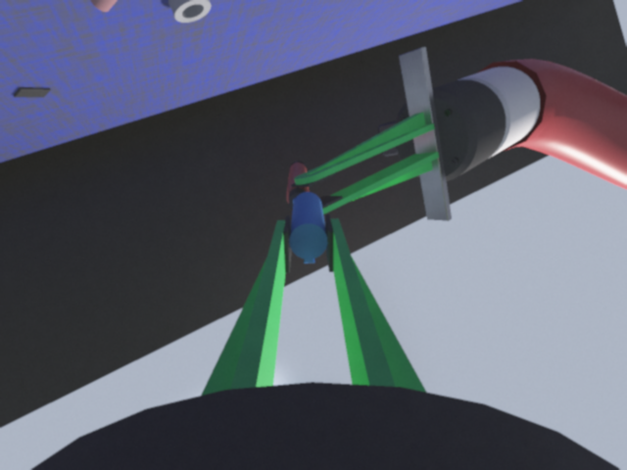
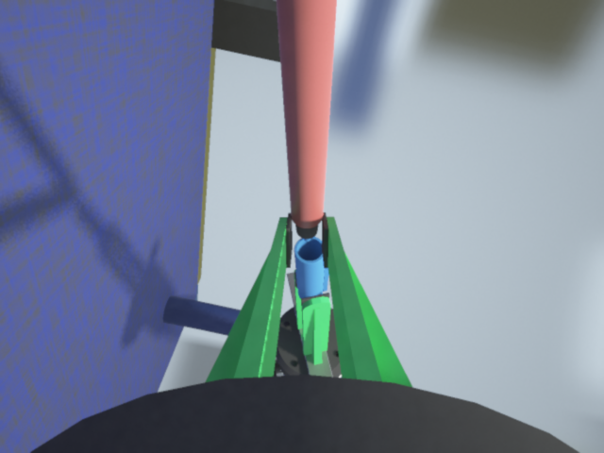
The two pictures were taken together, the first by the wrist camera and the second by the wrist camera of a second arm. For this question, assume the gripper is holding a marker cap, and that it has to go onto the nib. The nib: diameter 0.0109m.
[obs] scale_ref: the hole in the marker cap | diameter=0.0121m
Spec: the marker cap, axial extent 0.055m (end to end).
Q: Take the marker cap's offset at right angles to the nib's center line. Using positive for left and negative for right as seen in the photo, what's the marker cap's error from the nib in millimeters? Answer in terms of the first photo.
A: -5 mm
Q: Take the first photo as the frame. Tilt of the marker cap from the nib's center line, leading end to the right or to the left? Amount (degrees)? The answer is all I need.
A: Right, 1°
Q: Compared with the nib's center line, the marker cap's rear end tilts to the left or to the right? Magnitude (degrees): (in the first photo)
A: Left, 1°
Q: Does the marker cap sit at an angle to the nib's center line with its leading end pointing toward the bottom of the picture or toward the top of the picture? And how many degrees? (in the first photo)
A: Up, 1°
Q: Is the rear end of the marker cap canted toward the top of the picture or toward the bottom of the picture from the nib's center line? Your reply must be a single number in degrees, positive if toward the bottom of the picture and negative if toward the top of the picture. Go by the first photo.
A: 1
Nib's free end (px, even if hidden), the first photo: [297, 204]
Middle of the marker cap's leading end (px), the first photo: [307, 205]
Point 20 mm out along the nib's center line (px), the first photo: [297, 214]
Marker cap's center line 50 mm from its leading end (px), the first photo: [308, 237]
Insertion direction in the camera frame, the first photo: [0.01, -0.31, 0.95]
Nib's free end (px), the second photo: [307, 238]
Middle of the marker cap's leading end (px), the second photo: [309, 249]
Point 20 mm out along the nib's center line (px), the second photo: [307, 257]
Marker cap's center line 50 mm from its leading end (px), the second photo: [310, 288]
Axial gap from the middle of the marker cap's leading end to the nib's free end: 2 mm
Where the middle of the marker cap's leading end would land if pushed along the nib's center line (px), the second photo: [309, 247]
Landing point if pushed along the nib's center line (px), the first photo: [307, 204]
